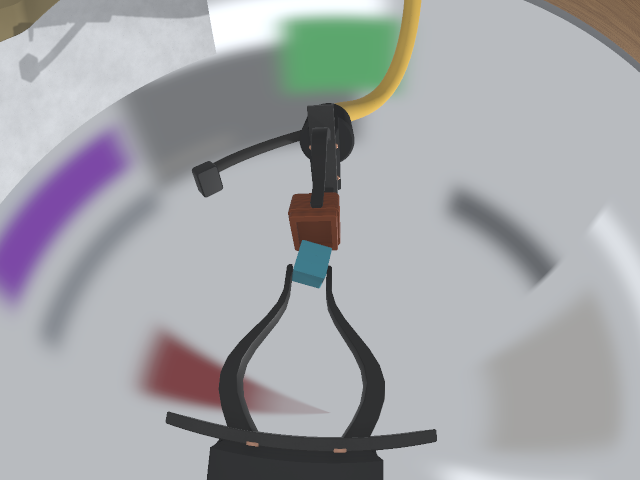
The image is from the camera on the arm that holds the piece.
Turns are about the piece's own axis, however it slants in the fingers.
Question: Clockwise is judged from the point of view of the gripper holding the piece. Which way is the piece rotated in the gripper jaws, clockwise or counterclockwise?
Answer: Clockwise

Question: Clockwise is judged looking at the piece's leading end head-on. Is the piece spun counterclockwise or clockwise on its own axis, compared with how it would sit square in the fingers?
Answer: Counterclockwise

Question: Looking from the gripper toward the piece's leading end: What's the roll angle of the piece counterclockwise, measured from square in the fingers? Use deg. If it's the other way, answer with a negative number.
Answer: -10

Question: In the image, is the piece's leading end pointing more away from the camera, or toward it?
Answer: Away
